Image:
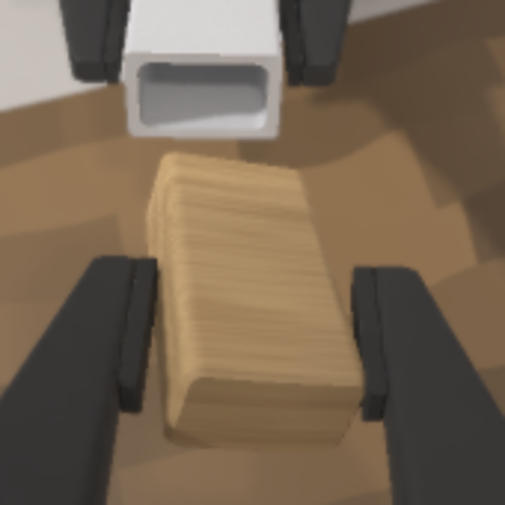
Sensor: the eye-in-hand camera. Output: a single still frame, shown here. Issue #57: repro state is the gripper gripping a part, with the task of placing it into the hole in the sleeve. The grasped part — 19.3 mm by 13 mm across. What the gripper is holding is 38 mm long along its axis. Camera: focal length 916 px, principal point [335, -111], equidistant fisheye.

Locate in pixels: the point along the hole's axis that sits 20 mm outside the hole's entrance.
[202, 194]
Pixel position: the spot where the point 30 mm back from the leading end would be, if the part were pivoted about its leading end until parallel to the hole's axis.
[230, 390]
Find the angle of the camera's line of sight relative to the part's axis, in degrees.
39°
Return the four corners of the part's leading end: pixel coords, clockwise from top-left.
[167, 151], [300, 171], [276, 237], [148, 220]
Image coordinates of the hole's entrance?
[203, 97]
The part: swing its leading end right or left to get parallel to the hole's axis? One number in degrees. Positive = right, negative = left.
+5
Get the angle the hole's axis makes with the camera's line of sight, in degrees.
42°
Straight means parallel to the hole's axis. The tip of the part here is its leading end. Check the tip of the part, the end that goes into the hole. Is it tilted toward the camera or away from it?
Away from it
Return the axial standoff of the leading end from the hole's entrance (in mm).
22 mm
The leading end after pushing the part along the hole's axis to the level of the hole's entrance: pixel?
[222, 89]
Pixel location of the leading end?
[224, 196]
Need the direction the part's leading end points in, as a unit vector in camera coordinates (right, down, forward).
[-0.21, -0.33, 0.92]
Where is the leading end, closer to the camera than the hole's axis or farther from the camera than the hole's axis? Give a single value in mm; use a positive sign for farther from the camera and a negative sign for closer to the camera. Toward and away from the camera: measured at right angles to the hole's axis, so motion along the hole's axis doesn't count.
-2
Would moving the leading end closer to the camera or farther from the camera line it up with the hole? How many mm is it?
Farther, 2 mm
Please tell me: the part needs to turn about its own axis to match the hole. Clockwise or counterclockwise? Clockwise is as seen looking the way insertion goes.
Counterclockwise
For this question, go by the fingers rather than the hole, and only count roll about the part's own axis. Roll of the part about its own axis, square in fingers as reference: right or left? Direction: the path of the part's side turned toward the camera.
Right
